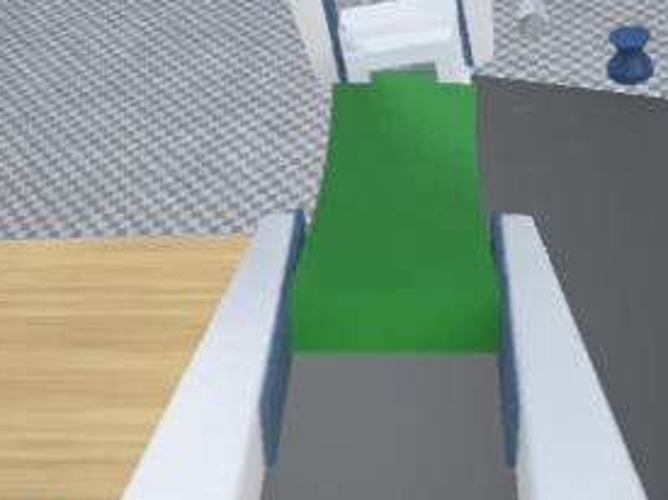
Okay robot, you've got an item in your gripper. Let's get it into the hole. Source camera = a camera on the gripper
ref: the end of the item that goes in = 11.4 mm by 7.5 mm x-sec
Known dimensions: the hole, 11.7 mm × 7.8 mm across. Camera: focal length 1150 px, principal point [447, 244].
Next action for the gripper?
Twist the item 10° anticlockwise, as seen from its rear end. Then slide it straight in.

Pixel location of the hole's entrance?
[405, 87]

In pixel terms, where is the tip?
[405, 89]

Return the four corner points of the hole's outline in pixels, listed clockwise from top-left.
[368, 72], [434, 61], [441, 102], [377, 113]

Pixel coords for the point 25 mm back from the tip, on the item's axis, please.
[402, 144]

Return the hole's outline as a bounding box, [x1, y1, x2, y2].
[368, 61, 441, 113]

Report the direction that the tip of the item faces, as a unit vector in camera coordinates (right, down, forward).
[-0.02, -0.47, 0.89]

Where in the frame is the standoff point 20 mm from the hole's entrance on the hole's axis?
[403, 129]

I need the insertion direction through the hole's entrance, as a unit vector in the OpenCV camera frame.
[-0.02, -0.46, 0.89]

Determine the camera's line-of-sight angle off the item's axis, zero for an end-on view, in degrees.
20

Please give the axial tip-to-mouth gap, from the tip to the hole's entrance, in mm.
1.1

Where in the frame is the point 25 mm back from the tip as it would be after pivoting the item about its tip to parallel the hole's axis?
[402, 144]

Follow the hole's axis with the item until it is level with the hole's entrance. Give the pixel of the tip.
[405, 87]

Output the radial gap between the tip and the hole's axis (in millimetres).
0.0
